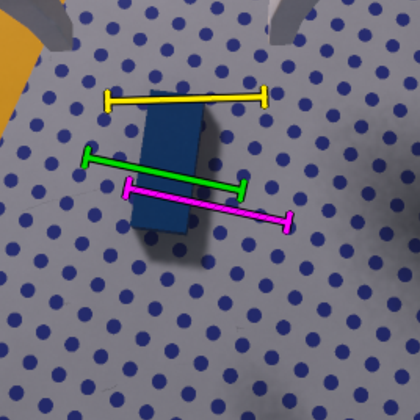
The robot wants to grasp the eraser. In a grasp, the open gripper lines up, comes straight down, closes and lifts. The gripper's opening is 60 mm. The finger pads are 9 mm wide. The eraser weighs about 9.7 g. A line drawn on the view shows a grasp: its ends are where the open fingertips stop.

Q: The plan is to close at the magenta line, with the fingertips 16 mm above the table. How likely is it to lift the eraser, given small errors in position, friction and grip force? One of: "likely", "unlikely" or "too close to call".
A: unlikely
